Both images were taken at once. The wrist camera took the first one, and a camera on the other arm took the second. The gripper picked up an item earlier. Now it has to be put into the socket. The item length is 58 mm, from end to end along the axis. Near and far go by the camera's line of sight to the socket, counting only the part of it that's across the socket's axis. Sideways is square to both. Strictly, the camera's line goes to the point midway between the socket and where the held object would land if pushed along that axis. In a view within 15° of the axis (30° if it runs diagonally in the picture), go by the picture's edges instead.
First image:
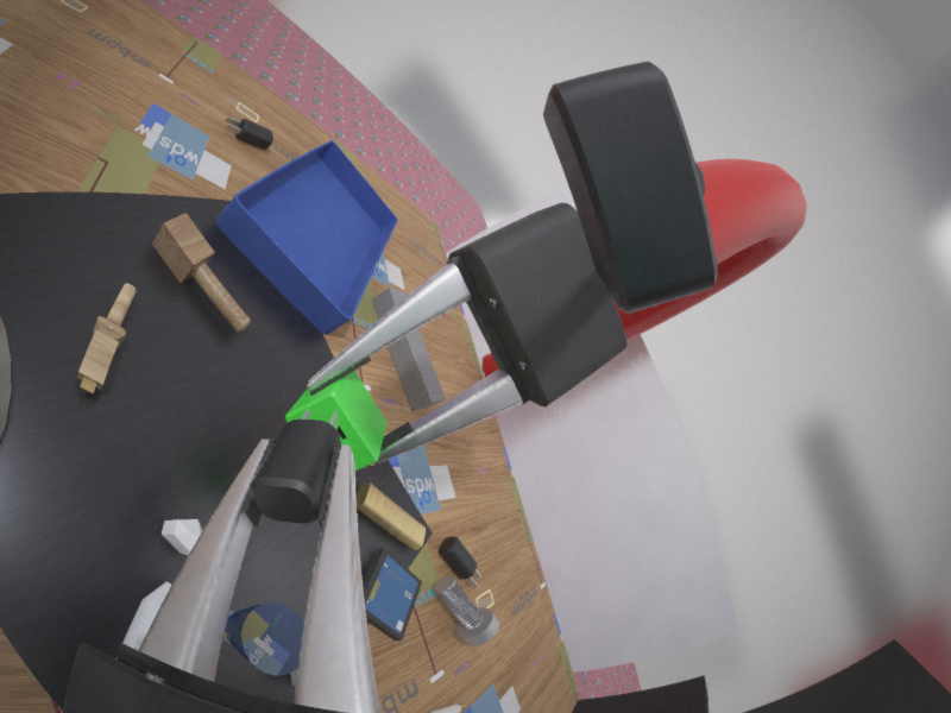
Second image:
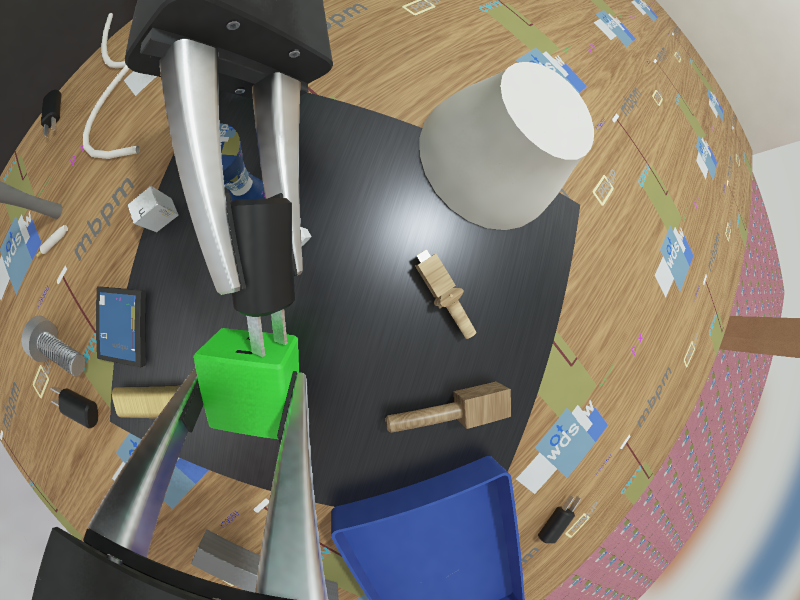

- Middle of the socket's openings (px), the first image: [329, 437]
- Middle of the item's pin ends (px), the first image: [323, 416]
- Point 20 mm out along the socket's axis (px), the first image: [317, 461]
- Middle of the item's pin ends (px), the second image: [270, 348]
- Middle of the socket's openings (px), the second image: [249, 345]
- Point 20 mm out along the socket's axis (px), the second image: [246, 299]
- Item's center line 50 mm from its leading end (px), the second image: [259, 220]
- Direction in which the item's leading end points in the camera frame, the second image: [-0.03, 0.96, 0.28]
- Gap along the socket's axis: 1.6 mm
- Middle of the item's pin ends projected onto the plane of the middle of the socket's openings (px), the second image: [270, 352]
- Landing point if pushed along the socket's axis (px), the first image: [324, 415]

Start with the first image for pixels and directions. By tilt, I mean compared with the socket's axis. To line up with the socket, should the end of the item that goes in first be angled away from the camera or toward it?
away

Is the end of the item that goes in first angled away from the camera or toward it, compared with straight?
toward

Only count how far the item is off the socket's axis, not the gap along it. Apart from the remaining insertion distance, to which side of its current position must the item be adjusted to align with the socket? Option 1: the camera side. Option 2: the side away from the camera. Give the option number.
2

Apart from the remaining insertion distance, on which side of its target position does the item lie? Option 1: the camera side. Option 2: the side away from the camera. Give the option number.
1

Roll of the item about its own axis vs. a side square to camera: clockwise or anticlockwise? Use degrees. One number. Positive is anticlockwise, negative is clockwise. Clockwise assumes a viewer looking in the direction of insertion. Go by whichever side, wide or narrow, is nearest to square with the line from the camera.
29

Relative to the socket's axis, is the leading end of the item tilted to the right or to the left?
Left

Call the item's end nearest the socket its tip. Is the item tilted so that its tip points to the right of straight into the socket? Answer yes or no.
no

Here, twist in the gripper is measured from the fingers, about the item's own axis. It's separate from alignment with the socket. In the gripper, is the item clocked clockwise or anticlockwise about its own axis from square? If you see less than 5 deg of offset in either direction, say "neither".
neither

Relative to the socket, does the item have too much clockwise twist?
Yes.
